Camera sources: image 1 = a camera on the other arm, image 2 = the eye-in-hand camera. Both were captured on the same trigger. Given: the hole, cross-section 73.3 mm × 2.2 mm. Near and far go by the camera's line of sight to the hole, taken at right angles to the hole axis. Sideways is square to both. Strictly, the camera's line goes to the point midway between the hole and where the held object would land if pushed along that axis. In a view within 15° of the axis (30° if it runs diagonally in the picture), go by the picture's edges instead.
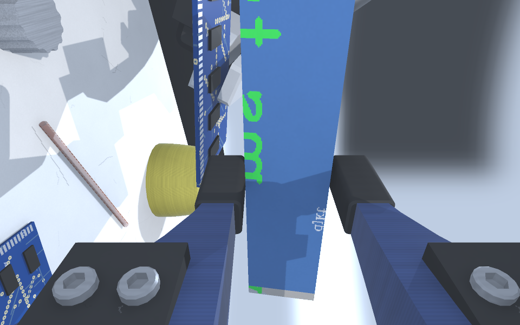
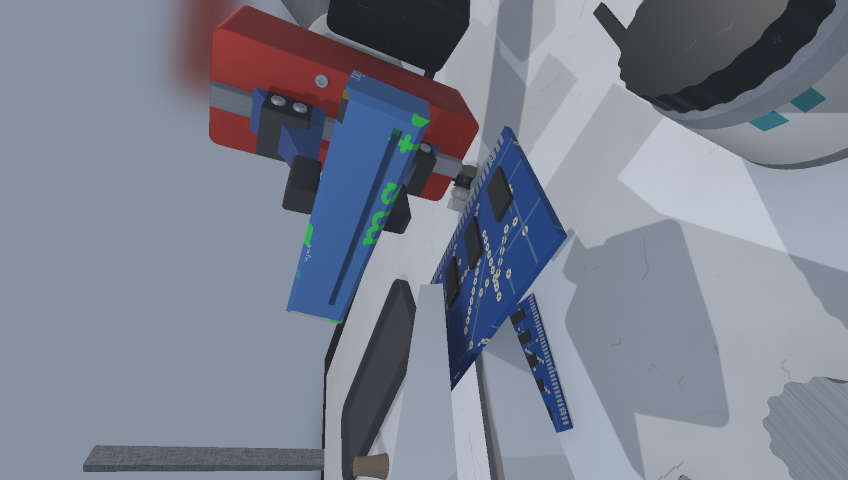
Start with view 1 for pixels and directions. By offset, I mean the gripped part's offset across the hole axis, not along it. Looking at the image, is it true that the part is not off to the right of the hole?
Yes
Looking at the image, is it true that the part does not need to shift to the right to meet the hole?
No
